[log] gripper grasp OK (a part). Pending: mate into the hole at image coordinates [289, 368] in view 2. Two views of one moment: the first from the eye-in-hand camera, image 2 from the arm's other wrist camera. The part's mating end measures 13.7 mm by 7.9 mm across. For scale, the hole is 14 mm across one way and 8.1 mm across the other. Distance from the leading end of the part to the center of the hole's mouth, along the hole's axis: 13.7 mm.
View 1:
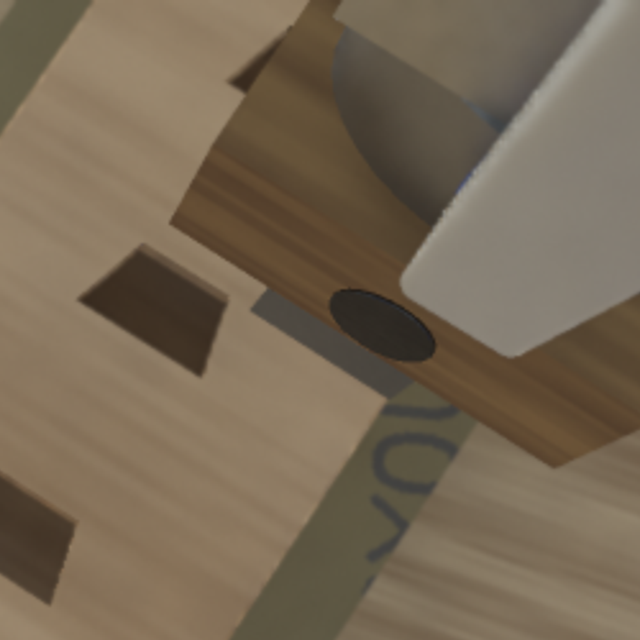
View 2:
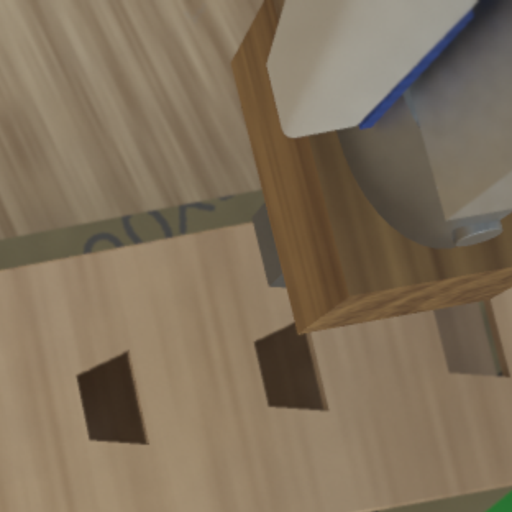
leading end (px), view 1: (343,318)
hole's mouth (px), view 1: (162,304)
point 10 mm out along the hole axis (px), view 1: (185,262)
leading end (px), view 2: (288,248)
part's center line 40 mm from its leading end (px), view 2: (443,91)
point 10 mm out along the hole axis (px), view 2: (313,354)
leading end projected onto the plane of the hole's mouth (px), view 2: (258,278)
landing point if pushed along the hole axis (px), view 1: (296,371)
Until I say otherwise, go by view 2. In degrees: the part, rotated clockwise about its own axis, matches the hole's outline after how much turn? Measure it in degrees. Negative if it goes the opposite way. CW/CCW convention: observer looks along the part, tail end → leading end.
0
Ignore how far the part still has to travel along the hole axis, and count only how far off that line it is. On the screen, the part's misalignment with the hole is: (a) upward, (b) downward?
(a) upward
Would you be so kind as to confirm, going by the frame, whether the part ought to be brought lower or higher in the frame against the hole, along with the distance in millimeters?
Lower, 13 mm
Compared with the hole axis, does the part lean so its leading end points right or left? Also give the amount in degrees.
left, 2°
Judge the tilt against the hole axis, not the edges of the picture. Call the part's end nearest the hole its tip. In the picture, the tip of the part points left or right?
left
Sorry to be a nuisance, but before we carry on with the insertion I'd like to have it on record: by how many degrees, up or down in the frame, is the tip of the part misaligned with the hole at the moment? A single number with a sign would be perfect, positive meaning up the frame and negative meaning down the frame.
-2°
